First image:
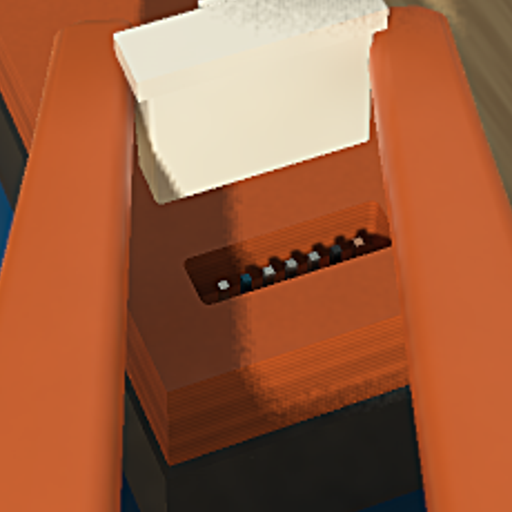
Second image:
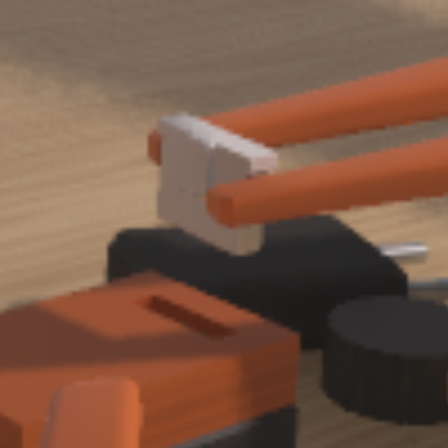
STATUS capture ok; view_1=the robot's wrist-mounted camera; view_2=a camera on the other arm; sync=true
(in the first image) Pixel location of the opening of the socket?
[292, 251]

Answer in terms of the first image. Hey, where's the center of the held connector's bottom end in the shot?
[254, 153]

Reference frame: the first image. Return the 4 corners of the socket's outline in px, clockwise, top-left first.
[180, 260], [375, 198], [403, 242], [204, 306]

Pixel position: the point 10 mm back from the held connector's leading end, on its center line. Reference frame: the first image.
[251, 62]

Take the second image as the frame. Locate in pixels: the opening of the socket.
[184, 316]

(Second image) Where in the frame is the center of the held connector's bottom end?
[206, 234]

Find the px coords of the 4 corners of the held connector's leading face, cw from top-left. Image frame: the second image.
[154, 217], [178, 212], [261, 251], [237, 257]

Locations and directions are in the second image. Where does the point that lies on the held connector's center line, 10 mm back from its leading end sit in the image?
[213, 165]

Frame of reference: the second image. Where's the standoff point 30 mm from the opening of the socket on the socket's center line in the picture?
[197, 110]

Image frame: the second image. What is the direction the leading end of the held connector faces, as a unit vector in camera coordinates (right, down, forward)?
[-0.07, 0.91, 0.41]

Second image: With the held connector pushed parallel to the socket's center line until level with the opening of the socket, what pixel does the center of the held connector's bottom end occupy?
[200, 324]

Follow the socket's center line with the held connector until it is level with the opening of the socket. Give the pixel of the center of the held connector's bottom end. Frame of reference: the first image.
[251, 263]

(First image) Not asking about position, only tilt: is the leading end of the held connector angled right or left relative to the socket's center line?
Right

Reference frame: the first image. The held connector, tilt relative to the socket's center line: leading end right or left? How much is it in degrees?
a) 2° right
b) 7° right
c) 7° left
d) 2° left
a

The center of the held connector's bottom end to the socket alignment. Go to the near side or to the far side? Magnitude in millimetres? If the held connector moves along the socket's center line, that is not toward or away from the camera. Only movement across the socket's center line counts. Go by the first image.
Far side, 1 mm

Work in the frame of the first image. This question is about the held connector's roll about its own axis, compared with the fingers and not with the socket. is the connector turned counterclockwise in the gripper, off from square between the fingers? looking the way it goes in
yes

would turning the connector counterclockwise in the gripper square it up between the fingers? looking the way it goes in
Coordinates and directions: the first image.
no

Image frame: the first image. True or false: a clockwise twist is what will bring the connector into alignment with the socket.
False

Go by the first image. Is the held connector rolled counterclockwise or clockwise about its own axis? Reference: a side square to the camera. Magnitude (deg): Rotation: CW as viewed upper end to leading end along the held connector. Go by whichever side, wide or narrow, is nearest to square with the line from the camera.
Counterclockwise, 20°

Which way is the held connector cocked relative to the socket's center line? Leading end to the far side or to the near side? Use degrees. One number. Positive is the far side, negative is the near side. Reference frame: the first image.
1
